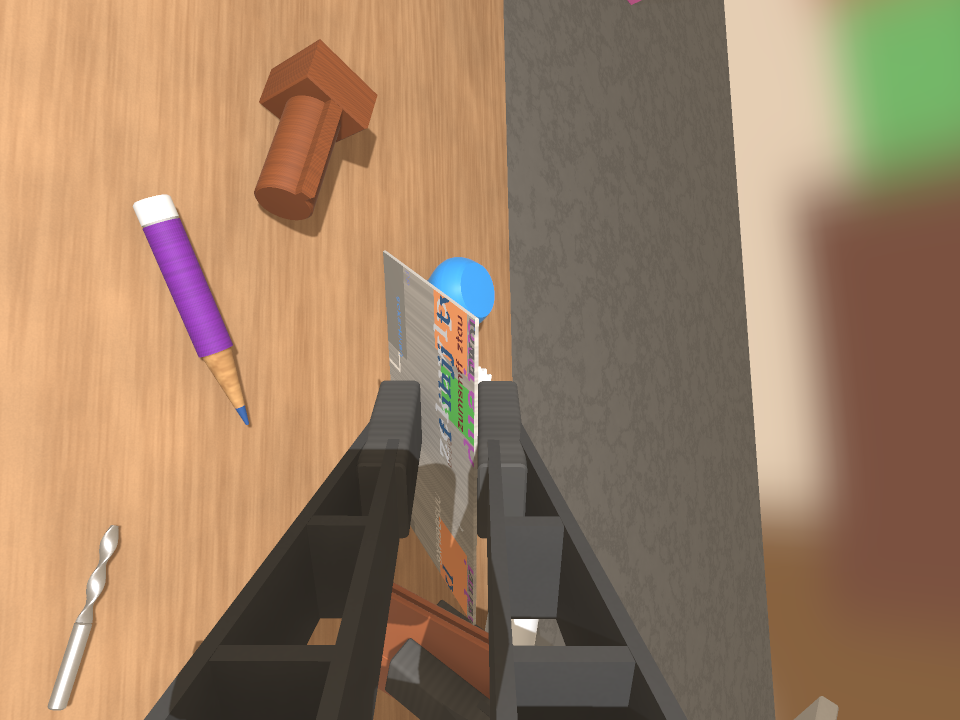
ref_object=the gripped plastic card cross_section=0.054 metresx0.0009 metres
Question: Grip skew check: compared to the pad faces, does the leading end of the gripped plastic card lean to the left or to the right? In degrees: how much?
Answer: 0.0°
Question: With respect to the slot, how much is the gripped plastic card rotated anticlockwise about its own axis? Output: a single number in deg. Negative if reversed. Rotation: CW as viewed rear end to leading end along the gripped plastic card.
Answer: -32.2
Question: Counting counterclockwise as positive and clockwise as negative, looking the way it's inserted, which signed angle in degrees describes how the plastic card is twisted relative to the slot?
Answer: -32.2°
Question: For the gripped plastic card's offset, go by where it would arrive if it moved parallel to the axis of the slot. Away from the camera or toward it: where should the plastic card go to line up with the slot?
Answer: Toward it
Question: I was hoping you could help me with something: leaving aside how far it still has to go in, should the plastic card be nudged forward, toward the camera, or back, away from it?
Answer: forward
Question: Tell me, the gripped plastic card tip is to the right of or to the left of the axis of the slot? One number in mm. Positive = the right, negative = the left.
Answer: 4.1
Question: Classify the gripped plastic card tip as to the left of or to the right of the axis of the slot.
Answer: right
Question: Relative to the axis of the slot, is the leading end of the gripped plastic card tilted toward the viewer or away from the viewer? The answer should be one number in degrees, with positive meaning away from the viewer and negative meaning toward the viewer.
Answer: -7.2
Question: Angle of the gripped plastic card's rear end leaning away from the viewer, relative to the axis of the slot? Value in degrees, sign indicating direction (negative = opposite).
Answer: 7.2
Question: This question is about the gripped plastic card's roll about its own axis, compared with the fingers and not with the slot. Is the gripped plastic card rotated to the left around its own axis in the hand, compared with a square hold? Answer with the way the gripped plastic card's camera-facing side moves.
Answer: no
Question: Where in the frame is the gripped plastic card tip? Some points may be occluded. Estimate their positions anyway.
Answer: x=432, y=558
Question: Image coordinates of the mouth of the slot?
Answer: x=420, y=604
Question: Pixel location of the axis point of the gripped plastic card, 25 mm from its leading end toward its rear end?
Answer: x=430, y=489
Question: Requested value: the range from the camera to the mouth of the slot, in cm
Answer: 20.3 cm
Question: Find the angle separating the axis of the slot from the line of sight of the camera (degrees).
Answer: 36.0
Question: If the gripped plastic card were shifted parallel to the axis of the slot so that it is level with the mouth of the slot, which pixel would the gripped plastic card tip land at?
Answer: x=433, y=588
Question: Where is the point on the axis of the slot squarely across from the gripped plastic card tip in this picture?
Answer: x=418, y=574
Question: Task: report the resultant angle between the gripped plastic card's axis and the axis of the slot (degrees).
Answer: 7.2
